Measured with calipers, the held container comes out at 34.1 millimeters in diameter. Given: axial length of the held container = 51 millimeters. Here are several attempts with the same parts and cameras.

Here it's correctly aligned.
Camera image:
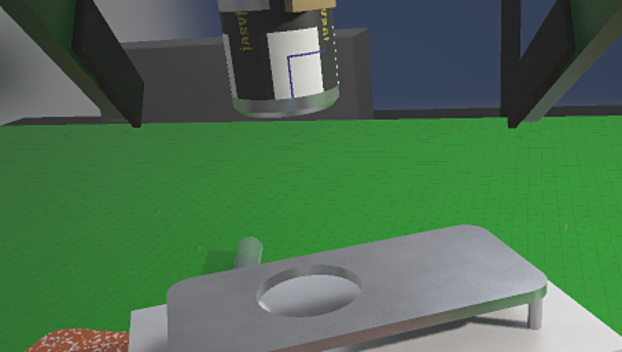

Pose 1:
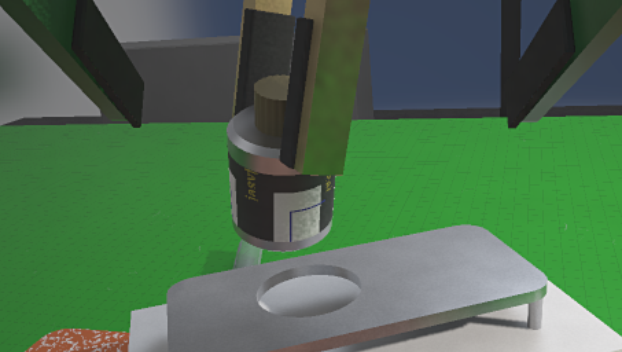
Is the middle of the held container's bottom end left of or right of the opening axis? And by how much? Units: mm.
Left, 6.4 mm
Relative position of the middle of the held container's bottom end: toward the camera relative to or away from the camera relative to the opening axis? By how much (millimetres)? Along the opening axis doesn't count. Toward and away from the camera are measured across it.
Toward, 2.0 mm
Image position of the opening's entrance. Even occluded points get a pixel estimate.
(309, 289)
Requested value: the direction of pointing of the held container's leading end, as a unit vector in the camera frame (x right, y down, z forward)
[-0.06, 0.79, 0.61]

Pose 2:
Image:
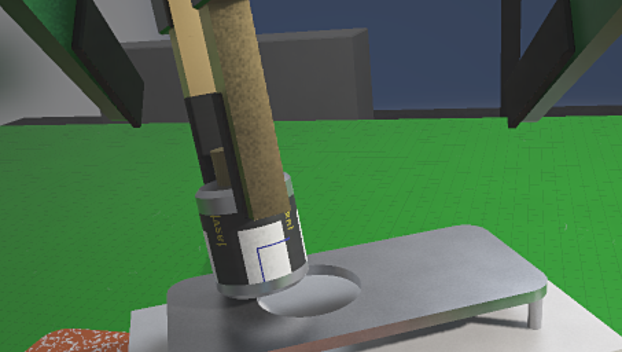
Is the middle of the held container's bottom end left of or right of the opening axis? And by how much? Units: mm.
Left, 15.9 mm
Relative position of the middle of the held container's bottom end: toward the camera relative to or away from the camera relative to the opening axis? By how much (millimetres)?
Away, 5.0 mm
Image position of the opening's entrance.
(309, 289)
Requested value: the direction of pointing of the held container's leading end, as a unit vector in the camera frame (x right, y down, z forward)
[0.17, 0.96, 0.24]

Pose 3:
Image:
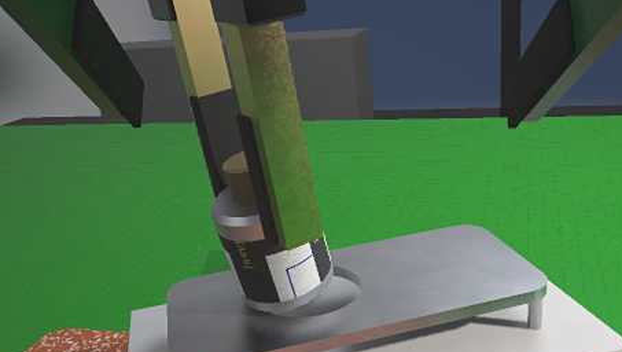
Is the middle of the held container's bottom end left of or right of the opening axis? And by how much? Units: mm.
Left, 7.2 mm
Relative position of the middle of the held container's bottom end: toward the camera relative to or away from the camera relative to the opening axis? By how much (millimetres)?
Toward, 0.2 mm
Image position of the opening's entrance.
(309, 289)
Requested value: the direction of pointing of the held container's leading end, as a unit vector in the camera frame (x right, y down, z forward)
[0.21, 0.84, 0.51]

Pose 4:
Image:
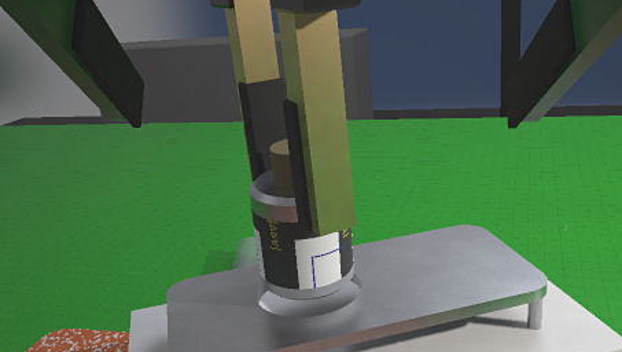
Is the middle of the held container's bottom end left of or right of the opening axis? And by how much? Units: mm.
0.0 mm
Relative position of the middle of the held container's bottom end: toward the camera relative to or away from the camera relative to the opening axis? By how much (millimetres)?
Away, 2.8 mm
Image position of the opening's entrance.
(309, 289)
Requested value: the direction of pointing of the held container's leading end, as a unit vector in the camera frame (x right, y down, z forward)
[0.06, 0.90, 0.43]

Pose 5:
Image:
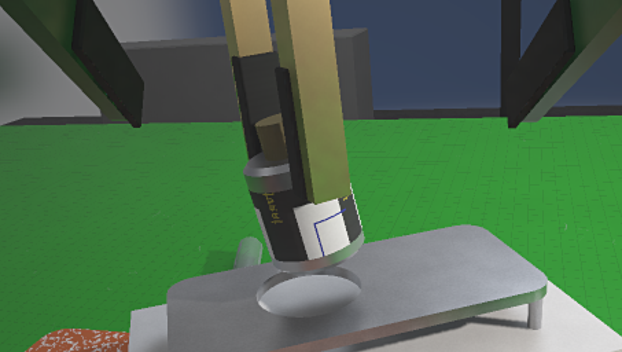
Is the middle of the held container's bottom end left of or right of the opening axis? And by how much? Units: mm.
Right, 5.3 mm
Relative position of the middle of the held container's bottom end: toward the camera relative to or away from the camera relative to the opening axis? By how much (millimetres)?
Away, 1.7 mm
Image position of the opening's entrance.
(309, 289)
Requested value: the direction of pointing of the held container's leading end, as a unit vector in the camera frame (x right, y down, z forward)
[0.25, 0.90, 0.34]
